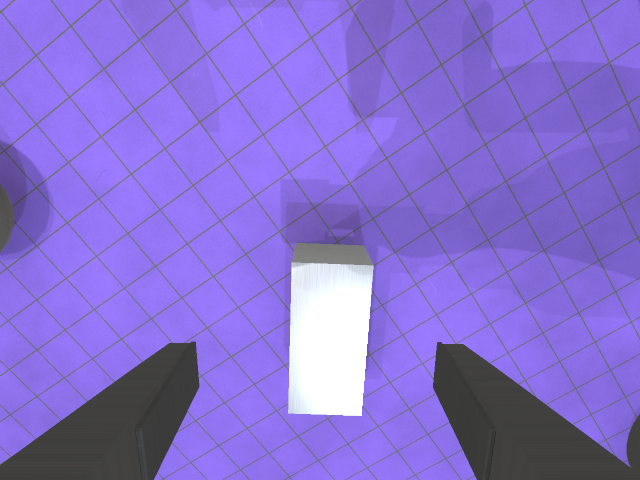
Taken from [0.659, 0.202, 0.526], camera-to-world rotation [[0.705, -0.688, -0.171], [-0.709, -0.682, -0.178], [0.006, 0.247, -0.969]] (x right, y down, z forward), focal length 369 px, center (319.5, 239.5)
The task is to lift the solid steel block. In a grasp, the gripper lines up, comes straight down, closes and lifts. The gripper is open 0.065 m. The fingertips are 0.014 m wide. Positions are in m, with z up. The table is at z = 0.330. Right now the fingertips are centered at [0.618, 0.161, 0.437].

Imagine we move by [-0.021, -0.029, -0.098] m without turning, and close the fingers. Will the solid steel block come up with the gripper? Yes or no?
Yes
